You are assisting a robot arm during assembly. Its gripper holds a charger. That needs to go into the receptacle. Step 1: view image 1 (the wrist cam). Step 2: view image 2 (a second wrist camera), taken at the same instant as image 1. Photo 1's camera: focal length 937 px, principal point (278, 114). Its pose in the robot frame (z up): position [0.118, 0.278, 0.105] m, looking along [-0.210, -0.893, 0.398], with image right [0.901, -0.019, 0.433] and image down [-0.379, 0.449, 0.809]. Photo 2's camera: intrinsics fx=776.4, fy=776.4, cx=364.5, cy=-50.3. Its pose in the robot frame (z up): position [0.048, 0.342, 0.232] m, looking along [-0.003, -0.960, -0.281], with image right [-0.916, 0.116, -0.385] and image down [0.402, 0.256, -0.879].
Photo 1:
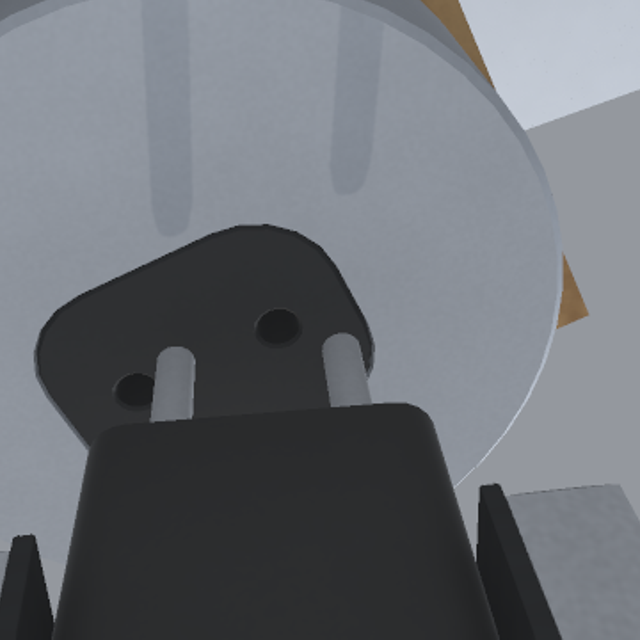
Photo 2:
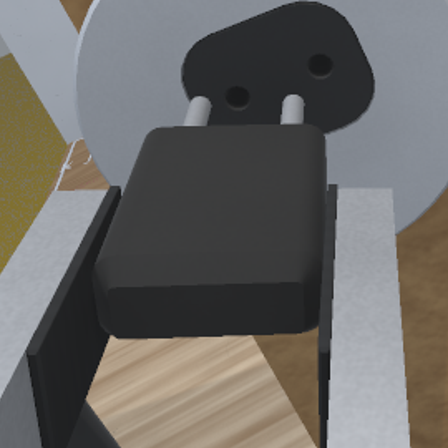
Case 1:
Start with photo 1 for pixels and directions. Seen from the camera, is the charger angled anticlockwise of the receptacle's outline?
No
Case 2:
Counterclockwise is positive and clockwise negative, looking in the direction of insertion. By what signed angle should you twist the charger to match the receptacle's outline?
+23°
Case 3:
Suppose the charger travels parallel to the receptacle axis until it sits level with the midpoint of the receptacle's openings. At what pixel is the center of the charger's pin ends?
(256, 335)
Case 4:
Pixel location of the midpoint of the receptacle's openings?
(207, 360)
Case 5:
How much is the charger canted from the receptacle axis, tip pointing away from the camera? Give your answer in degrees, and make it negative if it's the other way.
3
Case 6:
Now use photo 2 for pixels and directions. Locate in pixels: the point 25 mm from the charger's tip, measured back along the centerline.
(233, 178)
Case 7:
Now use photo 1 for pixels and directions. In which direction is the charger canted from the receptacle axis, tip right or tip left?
right
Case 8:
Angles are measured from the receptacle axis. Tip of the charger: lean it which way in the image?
Left
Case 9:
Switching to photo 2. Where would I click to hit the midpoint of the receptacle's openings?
(278, 82)
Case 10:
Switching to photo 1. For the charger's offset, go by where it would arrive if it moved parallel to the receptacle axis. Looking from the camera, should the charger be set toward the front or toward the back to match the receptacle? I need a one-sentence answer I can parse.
It should be set toward the back.
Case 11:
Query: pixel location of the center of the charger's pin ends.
(258, 353)
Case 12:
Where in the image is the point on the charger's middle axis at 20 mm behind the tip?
(265, 478)
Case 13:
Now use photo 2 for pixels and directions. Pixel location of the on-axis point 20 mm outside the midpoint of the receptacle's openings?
(267, 132)
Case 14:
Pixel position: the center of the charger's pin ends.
(247, 103)
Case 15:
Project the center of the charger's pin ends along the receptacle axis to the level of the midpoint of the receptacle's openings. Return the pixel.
(249, 95)
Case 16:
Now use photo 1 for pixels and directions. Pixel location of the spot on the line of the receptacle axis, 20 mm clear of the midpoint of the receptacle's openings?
(210, 489)
